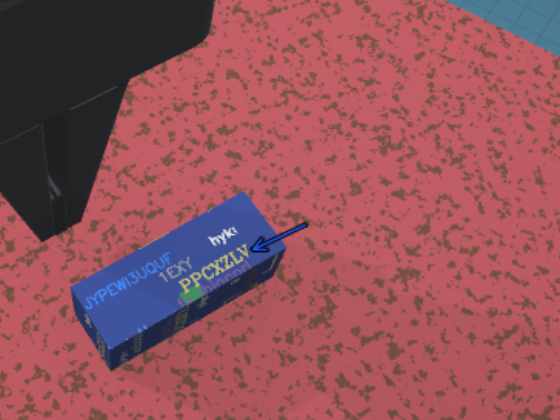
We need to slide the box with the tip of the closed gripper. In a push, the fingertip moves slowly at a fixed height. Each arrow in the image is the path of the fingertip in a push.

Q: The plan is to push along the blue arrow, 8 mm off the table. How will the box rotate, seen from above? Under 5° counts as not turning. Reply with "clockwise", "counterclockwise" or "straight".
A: straight
